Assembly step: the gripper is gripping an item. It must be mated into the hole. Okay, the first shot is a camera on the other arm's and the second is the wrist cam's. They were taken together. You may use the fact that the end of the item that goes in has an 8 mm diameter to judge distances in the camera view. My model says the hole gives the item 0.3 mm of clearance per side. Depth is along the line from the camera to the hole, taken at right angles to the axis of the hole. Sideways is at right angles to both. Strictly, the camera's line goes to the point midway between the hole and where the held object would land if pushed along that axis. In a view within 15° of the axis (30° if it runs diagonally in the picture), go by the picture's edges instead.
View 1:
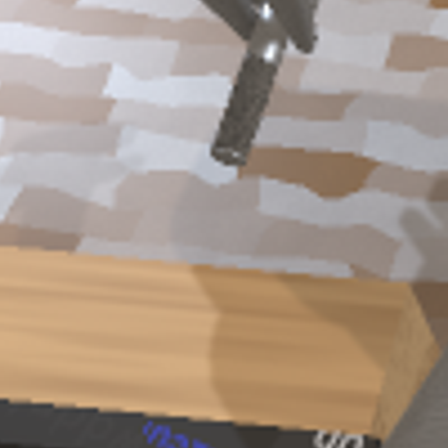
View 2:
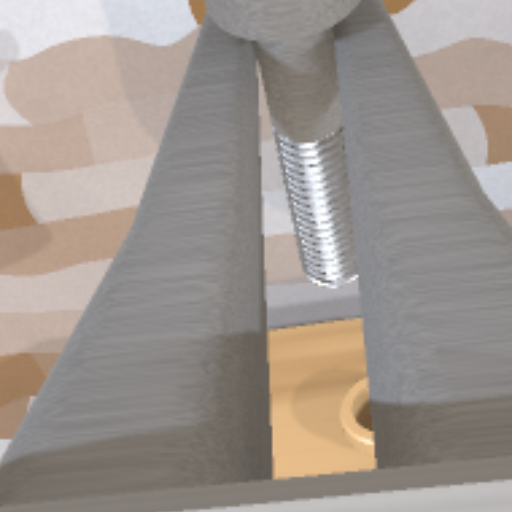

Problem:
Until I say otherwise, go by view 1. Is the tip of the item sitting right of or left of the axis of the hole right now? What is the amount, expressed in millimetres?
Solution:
left, 2.3 mm
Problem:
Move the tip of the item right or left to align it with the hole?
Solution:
right
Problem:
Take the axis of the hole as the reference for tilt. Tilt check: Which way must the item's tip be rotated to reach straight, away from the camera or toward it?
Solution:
The tip must be rotated 7° toward the camera.
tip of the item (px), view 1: (227, 159)
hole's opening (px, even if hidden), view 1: (196, 279)
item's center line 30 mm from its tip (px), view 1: (268, 43)
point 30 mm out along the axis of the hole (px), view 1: (239, 159)
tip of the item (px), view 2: (334, 262)
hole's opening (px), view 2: (383, 406)
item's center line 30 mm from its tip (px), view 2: (300, 74)
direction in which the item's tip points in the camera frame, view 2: [0.16, 0.67, 0.72]
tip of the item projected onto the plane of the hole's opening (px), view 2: (370, 415)
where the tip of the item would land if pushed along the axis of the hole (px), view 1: (184, 275)
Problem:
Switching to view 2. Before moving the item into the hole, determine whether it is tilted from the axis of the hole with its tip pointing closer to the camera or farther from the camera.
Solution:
farther
